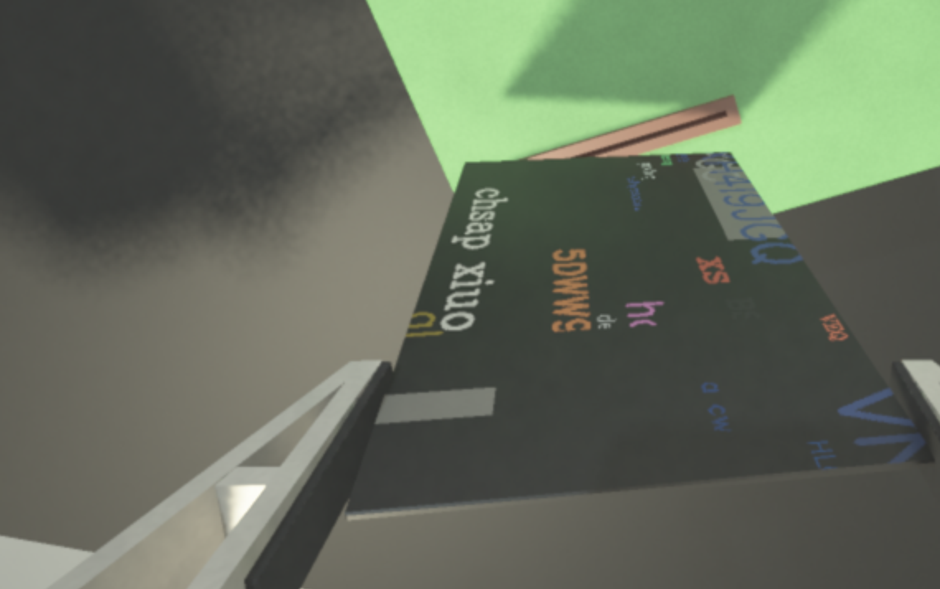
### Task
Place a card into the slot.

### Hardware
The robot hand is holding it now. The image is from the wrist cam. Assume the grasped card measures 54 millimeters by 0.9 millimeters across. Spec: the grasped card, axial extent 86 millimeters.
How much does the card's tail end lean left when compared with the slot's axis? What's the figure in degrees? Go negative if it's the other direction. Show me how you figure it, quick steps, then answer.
Tip at (600, 158)
50 mm back along its center line: (621, 285)
If it were straight, that would be at (592, 295)
The difference has a component of 28.4 px right
At about 7.25 px/mm, that's 28.4 / 7.25 = 3.9 mm
Its tail end leans asin(3.9 / 50) = 4° that way, so its tip points left
Answer: -4
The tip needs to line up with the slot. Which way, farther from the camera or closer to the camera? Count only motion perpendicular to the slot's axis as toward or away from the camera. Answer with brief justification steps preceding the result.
Tip at (600, 158), slot at (606, 149)
Gap along the axis ≈ 10.4 mm
Pushed straight in, it lands at (601, 140)
Its miss has a component of 9.3 px closer to the camera
Scale that way ≈ 4.28 px/mm
Offset = 9.3 / 4.28 = 2.2 mm
Answer: farther
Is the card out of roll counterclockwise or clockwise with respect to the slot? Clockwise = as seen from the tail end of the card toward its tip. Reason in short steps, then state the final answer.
Across its tip, its midline runs from (472, 163) to (723, 153)
Matched to the slot, that would run from (481, 198) to (719, 118)
So it's rolled about 17° clockwise
Answer: clockwise
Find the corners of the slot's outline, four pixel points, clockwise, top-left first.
(491, 180), (722, 111), (724, 117), (494, 186)
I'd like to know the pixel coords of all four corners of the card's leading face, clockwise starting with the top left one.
(471, 161), (723, 151), (723, 155), (472, 165)
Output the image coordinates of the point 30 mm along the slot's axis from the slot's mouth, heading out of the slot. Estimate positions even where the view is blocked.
(604, 211)
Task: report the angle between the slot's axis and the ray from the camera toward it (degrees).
22°
